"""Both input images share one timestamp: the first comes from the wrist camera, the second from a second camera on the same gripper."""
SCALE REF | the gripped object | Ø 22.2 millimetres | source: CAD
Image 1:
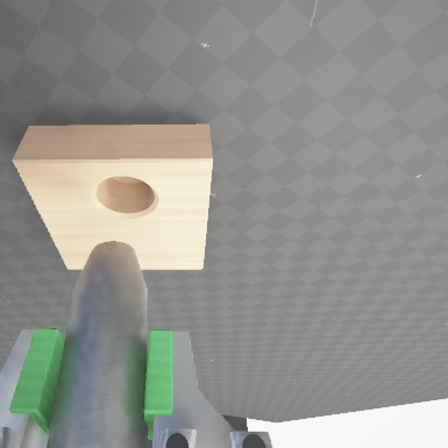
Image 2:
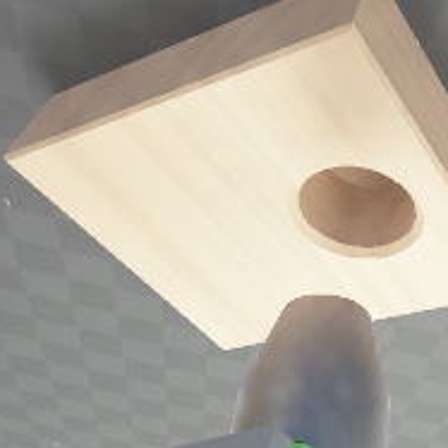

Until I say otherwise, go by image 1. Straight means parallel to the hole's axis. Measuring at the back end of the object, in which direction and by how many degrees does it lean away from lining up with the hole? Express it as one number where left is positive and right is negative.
-3°
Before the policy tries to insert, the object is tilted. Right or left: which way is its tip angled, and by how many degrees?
Left, 3 degrees
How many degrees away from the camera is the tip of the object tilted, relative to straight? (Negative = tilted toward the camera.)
4°
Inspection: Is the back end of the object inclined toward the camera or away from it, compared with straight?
The back end is inclined 4° toward the camera.
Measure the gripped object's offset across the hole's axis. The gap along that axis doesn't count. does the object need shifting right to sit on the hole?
yes
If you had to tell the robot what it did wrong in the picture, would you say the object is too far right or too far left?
I'd say it's too far left.
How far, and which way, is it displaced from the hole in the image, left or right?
1 mm left
